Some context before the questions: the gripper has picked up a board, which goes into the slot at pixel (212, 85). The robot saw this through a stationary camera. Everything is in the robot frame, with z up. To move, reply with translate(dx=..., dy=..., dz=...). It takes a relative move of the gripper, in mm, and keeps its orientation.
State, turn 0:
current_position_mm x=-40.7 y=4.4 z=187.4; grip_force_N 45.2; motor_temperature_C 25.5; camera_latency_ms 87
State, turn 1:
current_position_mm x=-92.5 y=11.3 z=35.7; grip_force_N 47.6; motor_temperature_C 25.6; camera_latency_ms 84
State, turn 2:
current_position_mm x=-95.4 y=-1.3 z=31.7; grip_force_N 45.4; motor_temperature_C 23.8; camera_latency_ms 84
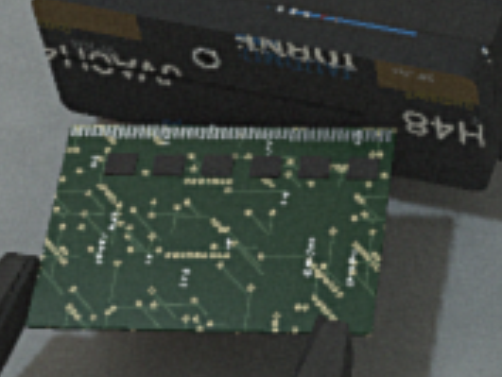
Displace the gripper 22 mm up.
translate(dx=0.0, dy=0.0, dz=22.0)
